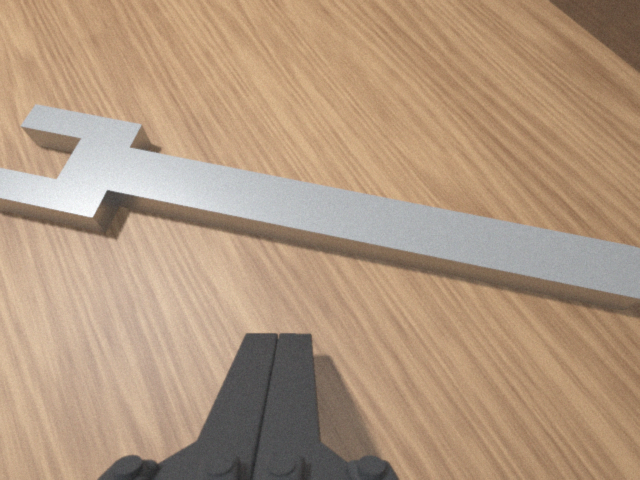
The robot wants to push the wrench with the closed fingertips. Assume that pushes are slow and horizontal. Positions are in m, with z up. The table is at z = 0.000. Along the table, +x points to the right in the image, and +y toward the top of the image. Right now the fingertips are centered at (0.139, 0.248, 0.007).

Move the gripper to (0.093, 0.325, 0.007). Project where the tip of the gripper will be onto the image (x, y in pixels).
(166, 153)

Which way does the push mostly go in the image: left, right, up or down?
up

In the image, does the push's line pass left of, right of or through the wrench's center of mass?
Left of it

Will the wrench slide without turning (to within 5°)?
No
